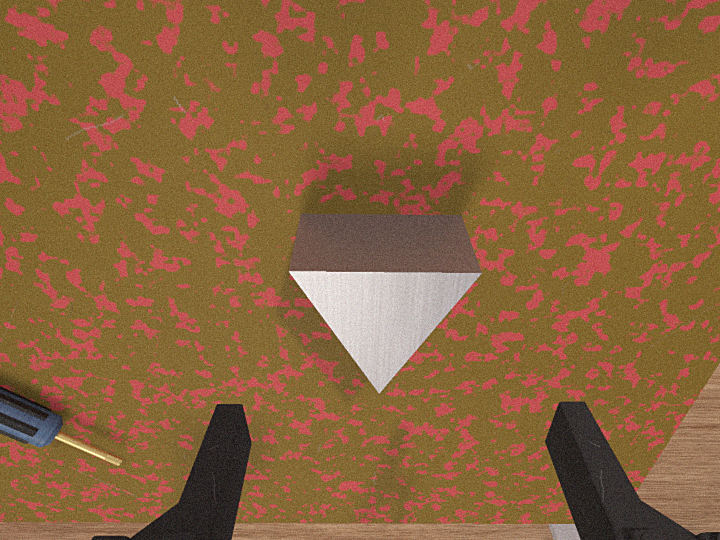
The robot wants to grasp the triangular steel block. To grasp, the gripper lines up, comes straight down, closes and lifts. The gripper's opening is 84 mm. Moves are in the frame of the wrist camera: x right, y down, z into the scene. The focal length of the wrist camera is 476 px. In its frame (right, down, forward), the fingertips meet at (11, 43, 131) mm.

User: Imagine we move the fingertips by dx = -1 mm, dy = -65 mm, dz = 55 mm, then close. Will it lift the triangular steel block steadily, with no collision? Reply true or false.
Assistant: false

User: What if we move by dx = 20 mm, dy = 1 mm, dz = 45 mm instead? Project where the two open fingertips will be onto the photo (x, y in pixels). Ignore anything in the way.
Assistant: (329, 388) and (556, 386)

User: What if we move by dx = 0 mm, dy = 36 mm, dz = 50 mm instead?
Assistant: (278, 475) and (498, 474)

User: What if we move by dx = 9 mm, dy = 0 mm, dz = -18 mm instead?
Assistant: (266, 450) and (620, 447)

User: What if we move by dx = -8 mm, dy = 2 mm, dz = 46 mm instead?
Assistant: (255, 391) and (481, 390)

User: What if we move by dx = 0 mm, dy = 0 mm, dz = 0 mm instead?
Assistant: (246, 424) and (550, 422)

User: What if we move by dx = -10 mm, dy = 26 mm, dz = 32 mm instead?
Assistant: (241, 470) and (484, 468)

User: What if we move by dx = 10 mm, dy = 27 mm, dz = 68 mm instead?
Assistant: (310, 435) and (511, 434)
